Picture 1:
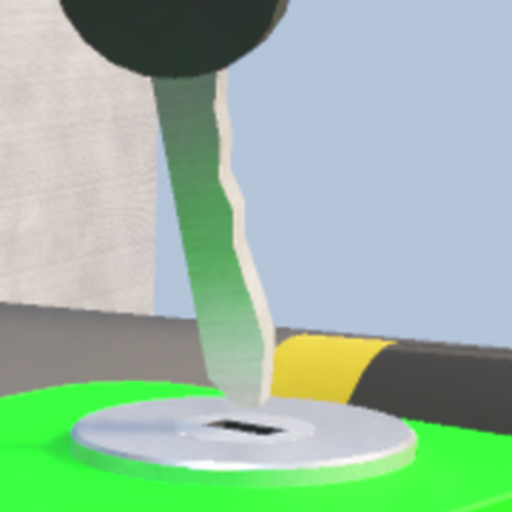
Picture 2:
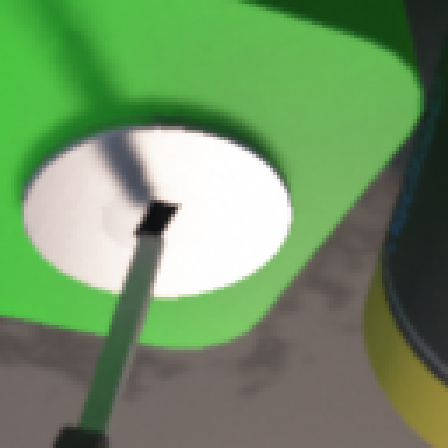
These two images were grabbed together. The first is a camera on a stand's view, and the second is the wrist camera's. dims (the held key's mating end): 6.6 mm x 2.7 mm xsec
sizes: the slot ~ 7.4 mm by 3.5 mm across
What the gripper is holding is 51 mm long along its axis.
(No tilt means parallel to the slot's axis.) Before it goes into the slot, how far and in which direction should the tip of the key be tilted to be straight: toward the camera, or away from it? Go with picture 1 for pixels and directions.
10° toward the camera

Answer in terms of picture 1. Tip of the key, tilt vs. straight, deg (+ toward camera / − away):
-10°

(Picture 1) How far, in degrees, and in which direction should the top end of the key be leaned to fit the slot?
11° to the right

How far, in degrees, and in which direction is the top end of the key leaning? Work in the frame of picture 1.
11° to the left

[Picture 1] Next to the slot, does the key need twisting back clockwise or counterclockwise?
clockwise

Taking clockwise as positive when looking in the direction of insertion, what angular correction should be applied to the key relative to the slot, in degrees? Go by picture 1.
17°
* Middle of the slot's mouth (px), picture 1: (244, 427)
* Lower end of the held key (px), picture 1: (254, 402)
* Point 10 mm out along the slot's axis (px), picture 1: (247, 316)
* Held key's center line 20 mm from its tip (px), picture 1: (213, 187)
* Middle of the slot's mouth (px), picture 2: (156, 219)
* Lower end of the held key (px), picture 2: (153, 241)
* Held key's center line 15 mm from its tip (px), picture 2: (124, 338)
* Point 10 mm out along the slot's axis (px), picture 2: (157, 291)
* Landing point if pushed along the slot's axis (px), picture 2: (153, 225)
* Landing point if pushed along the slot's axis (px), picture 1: (253, 429)

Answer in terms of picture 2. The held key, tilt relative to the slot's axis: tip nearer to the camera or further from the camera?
Further

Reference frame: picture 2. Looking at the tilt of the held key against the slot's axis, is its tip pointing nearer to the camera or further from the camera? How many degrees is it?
8 deg further
